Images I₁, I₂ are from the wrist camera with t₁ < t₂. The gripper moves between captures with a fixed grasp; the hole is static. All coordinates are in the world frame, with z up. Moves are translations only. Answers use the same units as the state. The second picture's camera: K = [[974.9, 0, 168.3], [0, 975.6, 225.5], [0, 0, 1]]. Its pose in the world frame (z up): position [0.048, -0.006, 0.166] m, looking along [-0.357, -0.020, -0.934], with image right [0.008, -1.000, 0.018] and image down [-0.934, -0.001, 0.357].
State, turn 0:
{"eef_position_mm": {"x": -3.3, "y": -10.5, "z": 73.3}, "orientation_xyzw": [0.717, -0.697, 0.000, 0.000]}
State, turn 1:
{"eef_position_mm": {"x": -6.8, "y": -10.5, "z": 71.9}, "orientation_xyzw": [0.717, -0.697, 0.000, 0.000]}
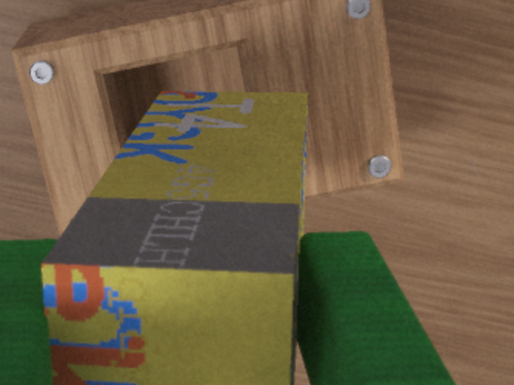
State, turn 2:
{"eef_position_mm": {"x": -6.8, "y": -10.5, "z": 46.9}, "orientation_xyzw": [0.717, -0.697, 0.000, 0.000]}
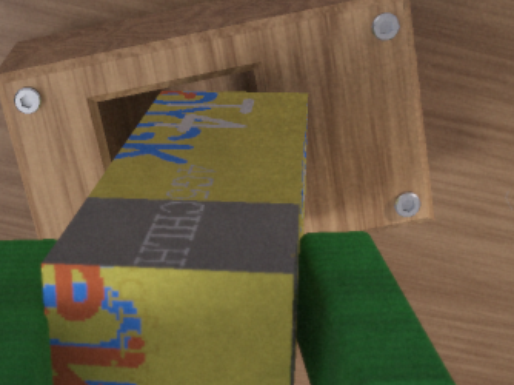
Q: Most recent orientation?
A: [0.717, -0.697, 0.000, 0.000]
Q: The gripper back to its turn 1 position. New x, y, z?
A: {"x": -6.8, "y": -10.5, "z": 71.9}
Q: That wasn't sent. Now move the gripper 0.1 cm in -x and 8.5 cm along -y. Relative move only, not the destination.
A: {"x": -1.0, "y": -85.0, "z": 0.0}
